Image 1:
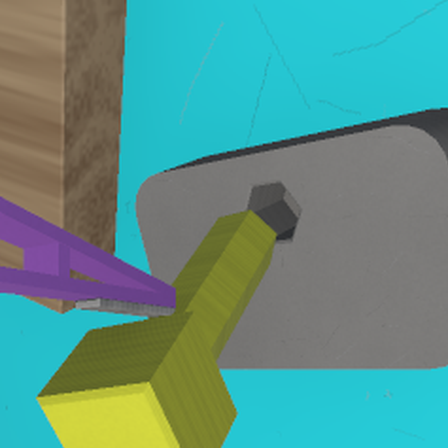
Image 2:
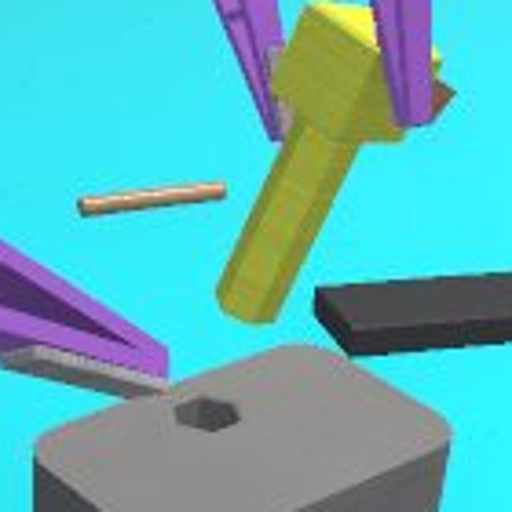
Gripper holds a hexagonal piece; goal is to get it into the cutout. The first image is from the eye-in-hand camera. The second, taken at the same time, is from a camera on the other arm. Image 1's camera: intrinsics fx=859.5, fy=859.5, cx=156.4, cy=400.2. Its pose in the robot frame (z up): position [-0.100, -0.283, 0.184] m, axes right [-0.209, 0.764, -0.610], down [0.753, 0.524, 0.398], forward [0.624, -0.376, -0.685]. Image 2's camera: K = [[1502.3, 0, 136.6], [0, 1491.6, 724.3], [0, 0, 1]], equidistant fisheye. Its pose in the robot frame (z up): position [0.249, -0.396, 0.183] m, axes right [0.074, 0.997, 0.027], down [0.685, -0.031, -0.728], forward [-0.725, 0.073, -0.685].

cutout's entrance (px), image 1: (270, 213)
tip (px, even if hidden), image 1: (245, 239)
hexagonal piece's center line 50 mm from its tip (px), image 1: (155, 383)
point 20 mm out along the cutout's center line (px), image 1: (220, 237)
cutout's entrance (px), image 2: (206, 412)
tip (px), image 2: (243, 309)
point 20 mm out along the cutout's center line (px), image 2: (211, 328)
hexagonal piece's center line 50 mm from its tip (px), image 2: (343, 99)
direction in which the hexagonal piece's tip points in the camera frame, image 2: [-0.34, 0.65, 0.68]
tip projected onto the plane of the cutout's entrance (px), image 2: (236, 402)
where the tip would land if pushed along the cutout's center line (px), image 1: (301, 211)

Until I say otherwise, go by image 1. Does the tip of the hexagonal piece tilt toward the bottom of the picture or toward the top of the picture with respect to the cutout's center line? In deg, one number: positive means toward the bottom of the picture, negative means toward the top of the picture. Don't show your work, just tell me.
-16

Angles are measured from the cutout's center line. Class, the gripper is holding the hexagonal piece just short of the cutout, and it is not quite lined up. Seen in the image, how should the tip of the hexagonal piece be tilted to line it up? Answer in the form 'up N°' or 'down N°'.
down 16°

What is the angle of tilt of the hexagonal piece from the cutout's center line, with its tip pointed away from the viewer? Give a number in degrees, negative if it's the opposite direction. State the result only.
9

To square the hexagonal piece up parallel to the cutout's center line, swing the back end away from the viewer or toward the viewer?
away

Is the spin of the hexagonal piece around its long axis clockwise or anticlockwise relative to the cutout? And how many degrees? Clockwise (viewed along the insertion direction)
anticlockwise, 1°

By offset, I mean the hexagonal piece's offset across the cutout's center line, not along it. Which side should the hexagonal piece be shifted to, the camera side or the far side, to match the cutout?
The far side, 7.4 mm.

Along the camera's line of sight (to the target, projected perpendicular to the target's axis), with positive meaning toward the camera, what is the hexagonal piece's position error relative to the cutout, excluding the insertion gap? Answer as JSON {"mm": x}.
{"mm": 7.4}
